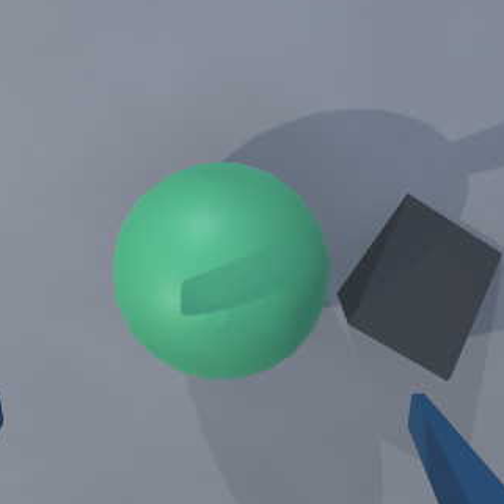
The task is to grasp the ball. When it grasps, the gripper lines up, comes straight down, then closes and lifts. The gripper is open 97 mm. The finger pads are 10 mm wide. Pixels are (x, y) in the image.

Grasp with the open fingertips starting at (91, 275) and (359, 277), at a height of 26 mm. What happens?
It's held firmly, and lifts cleanly.
